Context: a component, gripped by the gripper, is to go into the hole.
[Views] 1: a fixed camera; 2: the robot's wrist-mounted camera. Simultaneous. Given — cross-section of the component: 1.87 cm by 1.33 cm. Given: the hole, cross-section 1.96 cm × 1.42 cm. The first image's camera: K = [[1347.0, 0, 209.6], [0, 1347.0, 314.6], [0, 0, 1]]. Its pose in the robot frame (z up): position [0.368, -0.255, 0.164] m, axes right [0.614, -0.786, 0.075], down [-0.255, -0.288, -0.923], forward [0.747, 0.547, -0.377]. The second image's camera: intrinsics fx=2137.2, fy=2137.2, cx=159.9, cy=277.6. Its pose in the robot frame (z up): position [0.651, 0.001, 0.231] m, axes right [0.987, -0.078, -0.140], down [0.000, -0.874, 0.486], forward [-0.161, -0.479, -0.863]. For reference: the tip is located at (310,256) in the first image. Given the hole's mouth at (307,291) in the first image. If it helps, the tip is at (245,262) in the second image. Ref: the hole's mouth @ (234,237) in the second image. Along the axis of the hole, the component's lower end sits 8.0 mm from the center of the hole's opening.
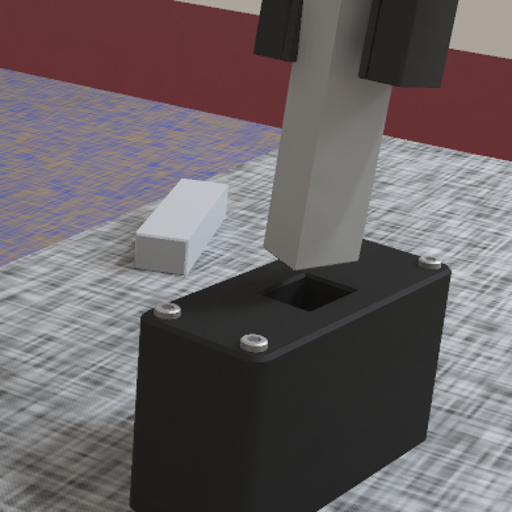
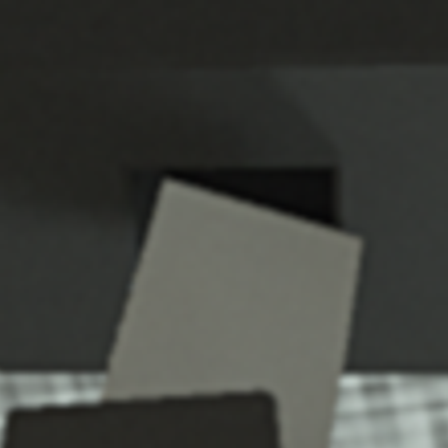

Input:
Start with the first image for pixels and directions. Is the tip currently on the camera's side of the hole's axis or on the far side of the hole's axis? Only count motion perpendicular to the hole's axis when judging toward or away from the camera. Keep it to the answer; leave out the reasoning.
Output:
Far side
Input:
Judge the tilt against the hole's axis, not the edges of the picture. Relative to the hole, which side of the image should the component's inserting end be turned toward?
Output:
Right
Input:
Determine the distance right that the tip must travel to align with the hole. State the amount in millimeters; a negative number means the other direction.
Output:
0.3
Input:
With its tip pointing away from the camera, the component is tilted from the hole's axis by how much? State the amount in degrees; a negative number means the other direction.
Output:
4
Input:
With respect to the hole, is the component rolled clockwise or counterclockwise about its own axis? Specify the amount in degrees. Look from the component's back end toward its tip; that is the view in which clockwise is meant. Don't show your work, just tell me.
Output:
Clockwise, 20 degrees
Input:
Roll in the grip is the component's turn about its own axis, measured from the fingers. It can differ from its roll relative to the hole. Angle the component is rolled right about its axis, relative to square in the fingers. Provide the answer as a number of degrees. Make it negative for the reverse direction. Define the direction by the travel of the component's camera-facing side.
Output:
-20
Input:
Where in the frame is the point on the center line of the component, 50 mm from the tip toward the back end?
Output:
(346,52)
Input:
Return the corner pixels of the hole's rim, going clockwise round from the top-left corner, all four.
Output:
(259,293), (305,273), (354,289), (309,310)
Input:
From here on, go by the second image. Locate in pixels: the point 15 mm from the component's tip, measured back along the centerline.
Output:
(223,357)
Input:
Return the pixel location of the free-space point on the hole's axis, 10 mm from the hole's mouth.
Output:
(222,287)
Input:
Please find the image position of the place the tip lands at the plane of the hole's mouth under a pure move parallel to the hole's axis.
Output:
(254,223)
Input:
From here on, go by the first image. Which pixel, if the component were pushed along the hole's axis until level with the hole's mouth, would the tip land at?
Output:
(306,287)
